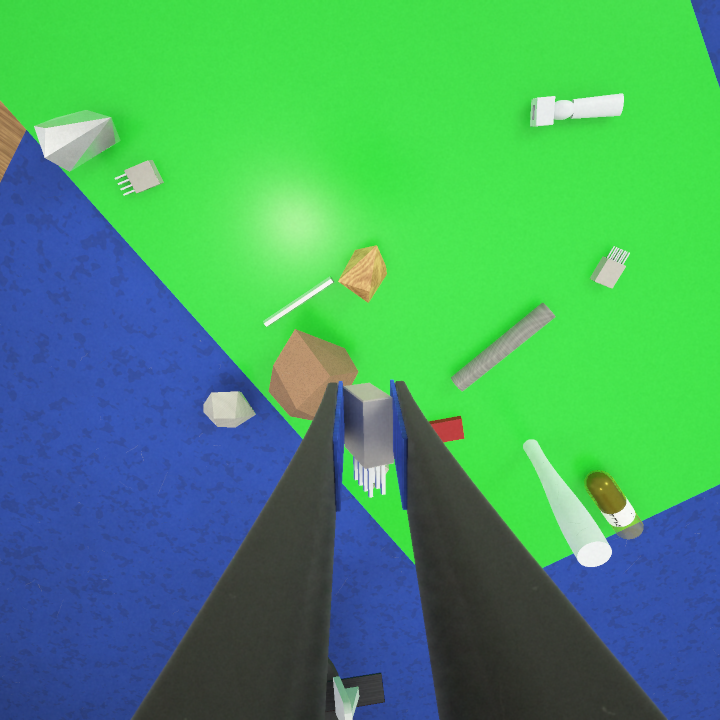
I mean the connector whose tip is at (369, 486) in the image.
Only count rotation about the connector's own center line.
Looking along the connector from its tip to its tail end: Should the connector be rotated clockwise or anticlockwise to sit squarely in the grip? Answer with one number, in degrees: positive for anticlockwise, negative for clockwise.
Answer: 21
